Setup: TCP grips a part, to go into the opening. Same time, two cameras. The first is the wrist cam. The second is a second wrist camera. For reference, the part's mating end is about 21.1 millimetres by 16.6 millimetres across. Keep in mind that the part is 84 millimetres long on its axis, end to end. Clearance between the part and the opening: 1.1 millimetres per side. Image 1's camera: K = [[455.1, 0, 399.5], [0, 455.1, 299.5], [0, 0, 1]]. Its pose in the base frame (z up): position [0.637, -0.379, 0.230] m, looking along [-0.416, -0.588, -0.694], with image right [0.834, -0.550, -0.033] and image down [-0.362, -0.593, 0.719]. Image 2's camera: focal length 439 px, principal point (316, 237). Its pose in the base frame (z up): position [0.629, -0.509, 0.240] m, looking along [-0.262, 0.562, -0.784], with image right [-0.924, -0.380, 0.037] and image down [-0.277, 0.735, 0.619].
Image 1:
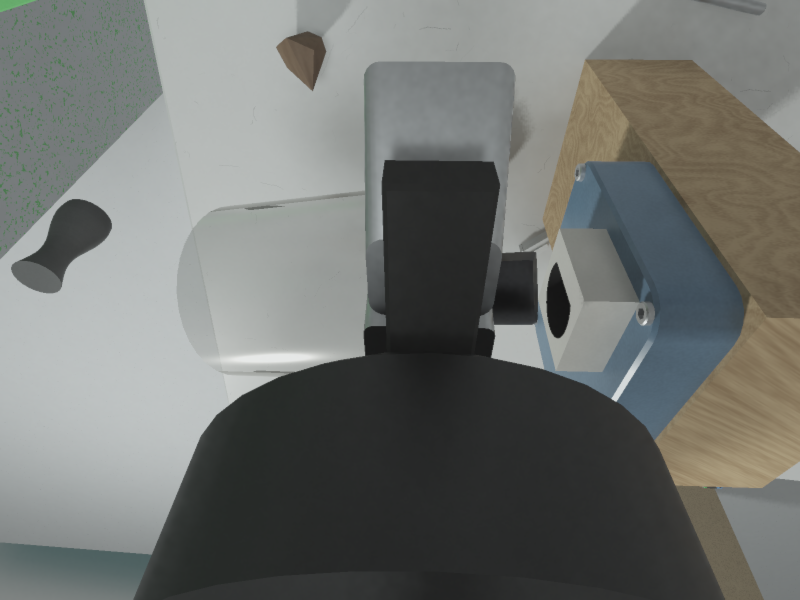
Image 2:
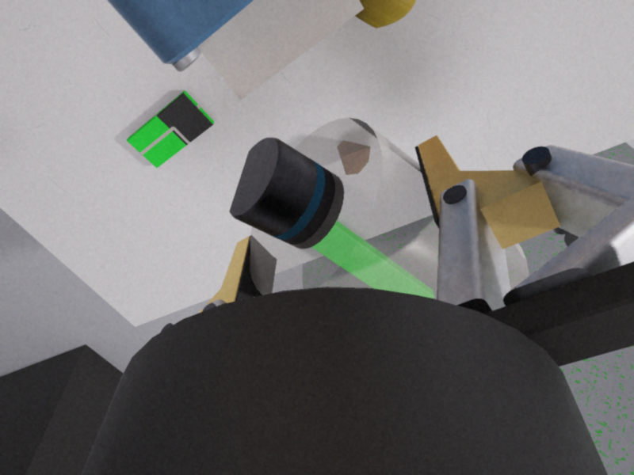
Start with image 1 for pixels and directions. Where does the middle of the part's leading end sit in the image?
(535, 280)
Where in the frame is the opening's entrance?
(557, 299)
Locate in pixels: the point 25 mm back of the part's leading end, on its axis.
(433, 284)
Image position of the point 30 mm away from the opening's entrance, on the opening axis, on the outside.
(457, 297)
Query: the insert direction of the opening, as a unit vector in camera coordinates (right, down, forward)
[1.00, 0.02, -0.03]
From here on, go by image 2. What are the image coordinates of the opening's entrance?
(298, 37)
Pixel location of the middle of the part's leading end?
(251, 176)
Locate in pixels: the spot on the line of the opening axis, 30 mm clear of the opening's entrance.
(365, 136)
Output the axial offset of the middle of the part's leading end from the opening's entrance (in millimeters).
15
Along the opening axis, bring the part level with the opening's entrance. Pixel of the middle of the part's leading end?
(207, 127)
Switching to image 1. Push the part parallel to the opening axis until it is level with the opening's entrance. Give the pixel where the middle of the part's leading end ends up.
(597, 281)
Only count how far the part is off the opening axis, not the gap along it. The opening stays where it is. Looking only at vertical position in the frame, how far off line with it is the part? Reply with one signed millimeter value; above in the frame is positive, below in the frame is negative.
+5 mm
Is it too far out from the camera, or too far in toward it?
Too far in toward the camera, 29 mm.
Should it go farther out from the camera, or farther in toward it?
Farther out from the camera, 29 mm.
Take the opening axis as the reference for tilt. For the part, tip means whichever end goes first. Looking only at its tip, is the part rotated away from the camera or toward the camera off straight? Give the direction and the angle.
Toward the camera, 18°
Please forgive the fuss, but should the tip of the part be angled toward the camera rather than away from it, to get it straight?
No
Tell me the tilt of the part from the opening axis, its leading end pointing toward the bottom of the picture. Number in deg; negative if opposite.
-3
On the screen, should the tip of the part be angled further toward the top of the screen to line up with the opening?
No
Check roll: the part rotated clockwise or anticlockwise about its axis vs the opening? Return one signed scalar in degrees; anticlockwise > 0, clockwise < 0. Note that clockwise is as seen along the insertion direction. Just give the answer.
34
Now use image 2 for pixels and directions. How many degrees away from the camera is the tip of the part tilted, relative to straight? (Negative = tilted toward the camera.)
-7°
